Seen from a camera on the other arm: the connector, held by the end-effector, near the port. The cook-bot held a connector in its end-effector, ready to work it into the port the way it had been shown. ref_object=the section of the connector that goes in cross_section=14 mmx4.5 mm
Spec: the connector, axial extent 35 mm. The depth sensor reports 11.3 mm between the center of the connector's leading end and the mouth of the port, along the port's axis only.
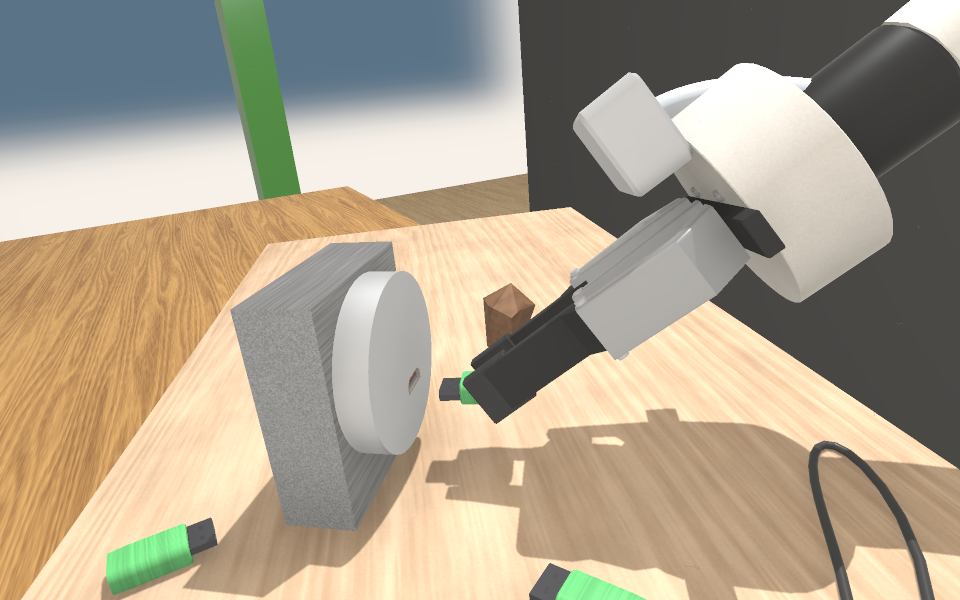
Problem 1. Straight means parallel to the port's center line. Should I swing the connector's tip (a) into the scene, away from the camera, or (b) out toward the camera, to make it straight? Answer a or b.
a

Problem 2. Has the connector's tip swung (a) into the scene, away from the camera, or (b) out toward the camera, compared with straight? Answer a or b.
b

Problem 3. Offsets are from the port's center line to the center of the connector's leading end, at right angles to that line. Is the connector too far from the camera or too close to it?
Too far from the camera, by 3.7 mm.
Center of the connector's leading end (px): [441, 388]
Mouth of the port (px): [414, 379]
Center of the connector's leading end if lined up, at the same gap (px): [439, 380]
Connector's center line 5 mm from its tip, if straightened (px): [453, 388]
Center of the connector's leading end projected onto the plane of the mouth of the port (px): [416, 387]
